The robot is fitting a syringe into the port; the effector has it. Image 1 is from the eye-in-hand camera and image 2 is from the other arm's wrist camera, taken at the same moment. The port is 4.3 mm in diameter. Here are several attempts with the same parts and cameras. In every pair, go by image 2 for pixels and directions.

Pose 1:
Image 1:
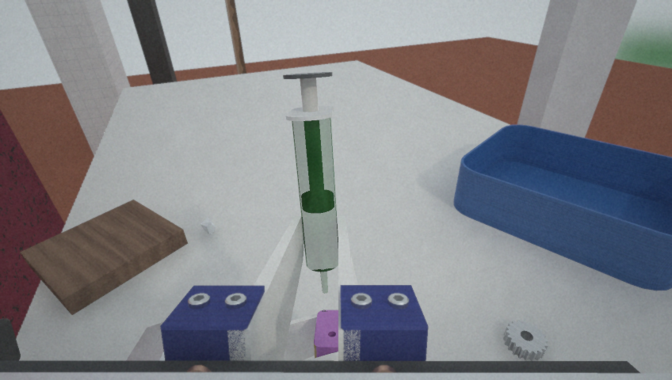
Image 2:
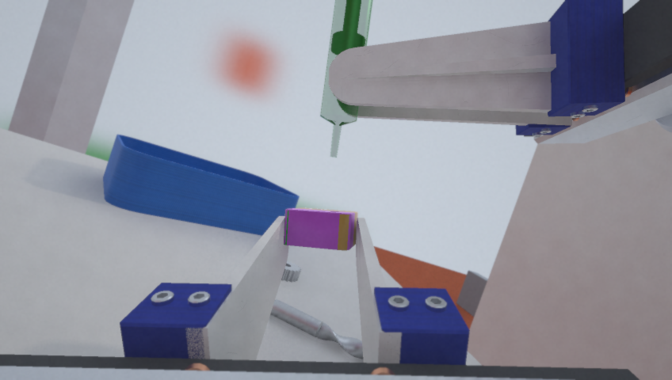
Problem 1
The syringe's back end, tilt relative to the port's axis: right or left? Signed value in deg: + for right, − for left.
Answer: 4
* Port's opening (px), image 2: [334, 211]
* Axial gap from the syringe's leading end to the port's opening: 25.0 mm

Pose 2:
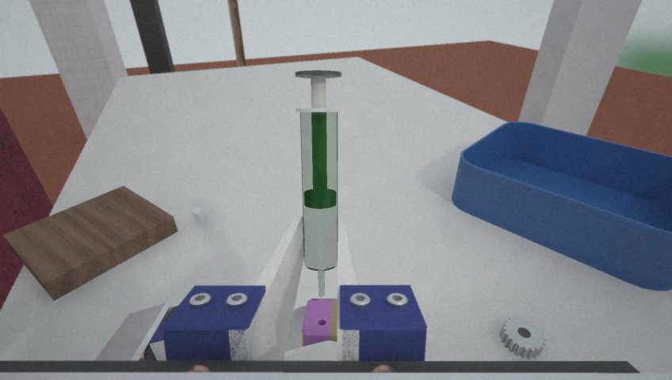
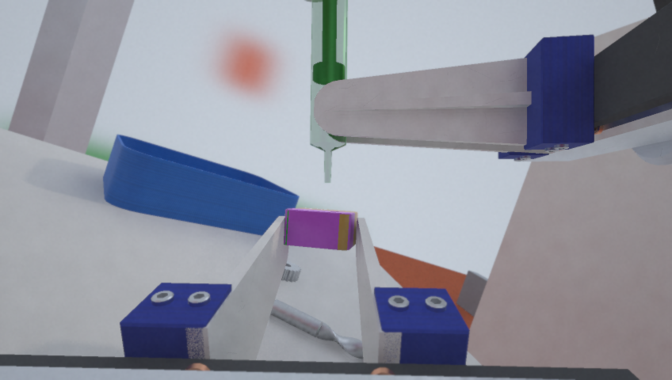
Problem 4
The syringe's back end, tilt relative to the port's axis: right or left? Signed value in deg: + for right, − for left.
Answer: -3
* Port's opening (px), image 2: [334, 211]
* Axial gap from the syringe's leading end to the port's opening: 13.2 mm

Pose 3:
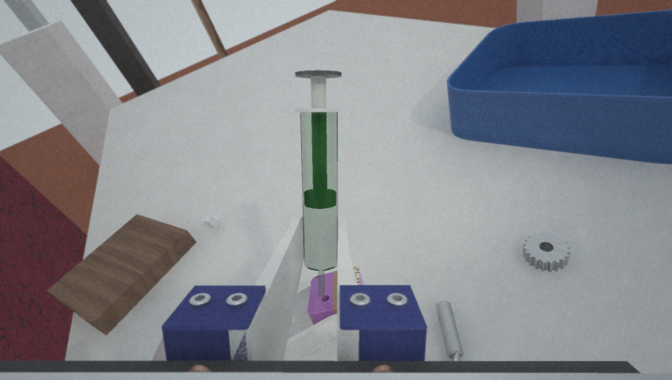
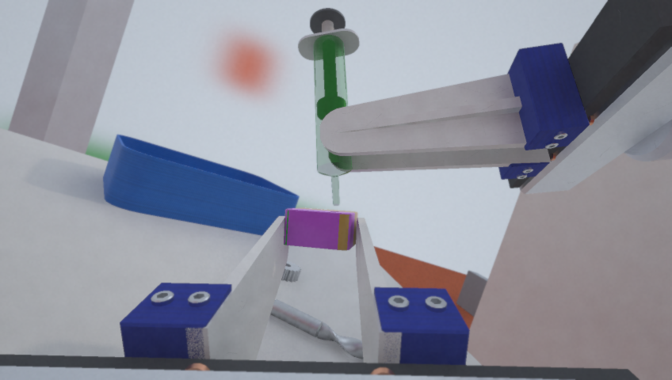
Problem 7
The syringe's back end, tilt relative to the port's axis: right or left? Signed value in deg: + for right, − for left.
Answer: -6
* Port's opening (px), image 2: [334, 211]
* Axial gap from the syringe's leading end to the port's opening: 3.2 mm

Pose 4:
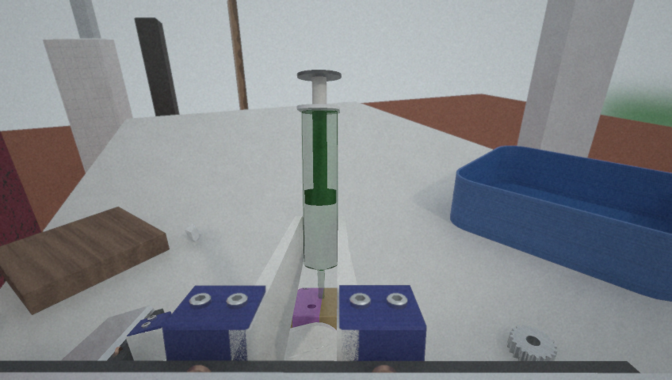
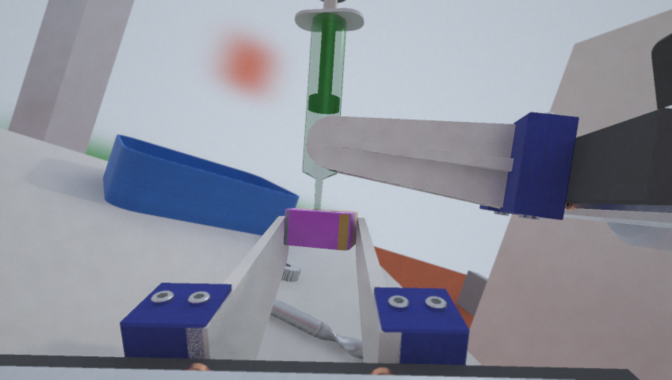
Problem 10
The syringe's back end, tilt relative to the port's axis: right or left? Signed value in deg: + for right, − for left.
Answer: 0
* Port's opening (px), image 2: [334, 211]
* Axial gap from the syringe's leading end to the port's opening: 0.1 mm

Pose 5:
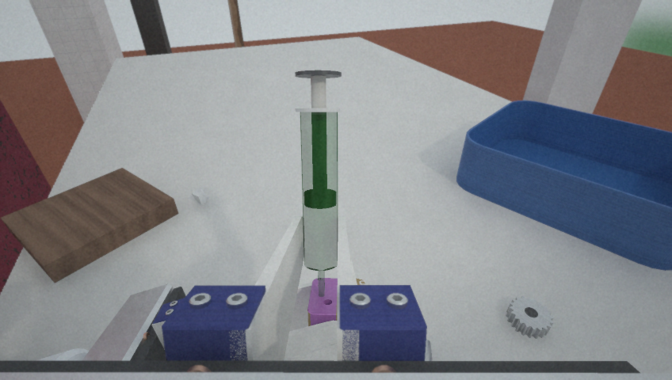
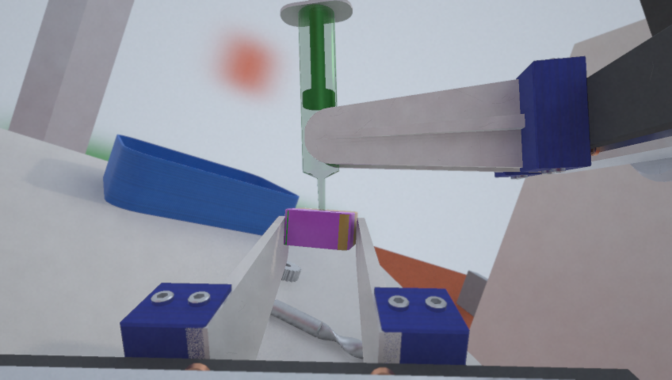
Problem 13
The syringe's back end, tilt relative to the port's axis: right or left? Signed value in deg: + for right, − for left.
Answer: -5
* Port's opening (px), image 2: [334, 211]
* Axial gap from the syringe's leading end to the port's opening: 0.3 mm
